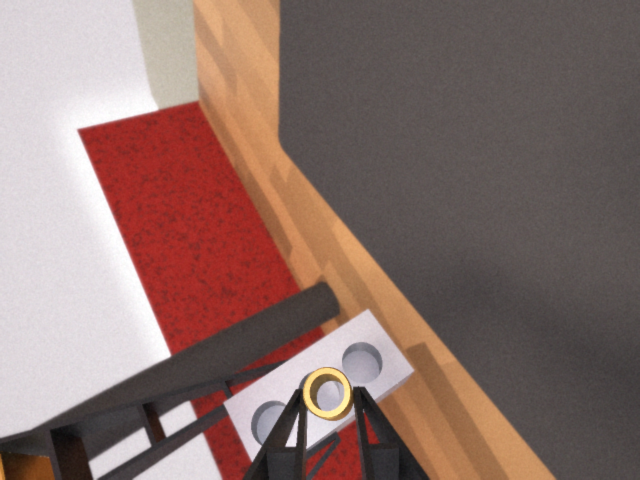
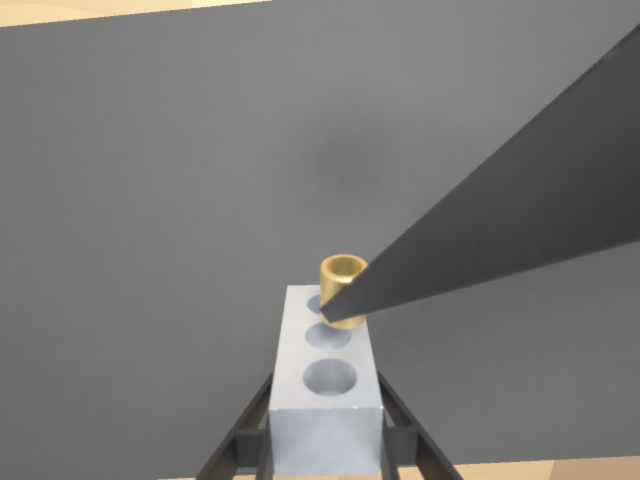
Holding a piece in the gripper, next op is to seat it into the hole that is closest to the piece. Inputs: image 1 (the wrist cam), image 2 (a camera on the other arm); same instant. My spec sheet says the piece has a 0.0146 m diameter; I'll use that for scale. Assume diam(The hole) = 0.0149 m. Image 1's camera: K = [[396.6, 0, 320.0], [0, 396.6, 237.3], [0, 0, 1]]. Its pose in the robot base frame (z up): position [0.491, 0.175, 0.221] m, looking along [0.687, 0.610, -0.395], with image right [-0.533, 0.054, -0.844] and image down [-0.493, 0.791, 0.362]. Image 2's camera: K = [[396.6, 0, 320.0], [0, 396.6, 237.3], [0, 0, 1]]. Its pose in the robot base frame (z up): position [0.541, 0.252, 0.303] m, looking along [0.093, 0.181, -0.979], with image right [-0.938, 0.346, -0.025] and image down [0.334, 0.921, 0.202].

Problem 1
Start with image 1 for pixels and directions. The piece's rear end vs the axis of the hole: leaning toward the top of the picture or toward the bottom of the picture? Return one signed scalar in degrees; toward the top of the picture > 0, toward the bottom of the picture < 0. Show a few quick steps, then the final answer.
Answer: Leading end at (332, 397)
10 mm back along its center line: (329, 394)
If it were straight, that would be at (332, 392)
The difference has a component of 2.3 px toward the bottom of the picture
At about 3.37 px/mm, that's 2.3 / 3.37 = 0.7 mm
Its rear end leans asin(0.7 / 10) = 4° that way, so its leading end points toward the top of the picture
Answer: -4

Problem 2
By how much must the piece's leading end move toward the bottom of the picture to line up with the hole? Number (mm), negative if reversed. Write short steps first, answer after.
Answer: Leading end at (332, 397), hole at (318, 391)
Gap along the axis ≈ 6.2 mm
Pushed straight in, it lands at (332, 400)
Its miss has a component of 8.4 px toward the bottom of the picture
Scale that way ≈ 3.02 px/mm
Offset = 8.4 / 3.02 = 2.8 mm
Answer: -2.8

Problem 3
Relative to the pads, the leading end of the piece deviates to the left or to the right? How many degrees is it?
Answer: right, 5°

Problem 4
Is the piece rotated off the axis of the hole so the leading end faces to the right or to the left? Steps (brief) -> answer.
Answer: Leading end at (332, 397)
10 mm back along its center line: (329, 394)
If it were straight, that would be at (332, 392)
The difference has a component of 2.8 px to the left
At about 3.18 px/mm, that's 2.8 / 3.18 = 0.9 mm
Its rear end leans asin(0.9 / 10) = 5° that way, so its leading end points to the right
Answer: right
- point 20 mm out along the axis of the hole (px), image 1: (316, 380)
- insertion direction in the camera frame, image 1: [0.03, 0.51, 0.86]
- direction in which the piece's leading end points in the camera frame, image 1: [0.12, 0.45, 0.89]
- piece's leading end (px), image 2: (343, 313)
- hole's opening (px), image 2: (328, 334)
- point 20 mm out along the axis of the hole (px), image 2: (327, 278)
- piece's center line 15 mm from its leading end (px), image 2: (344, 273)
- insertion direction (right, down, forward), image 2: [0.02, 0.93, 0.37]
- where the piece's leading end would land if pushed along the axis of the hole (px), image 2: (343, 330)
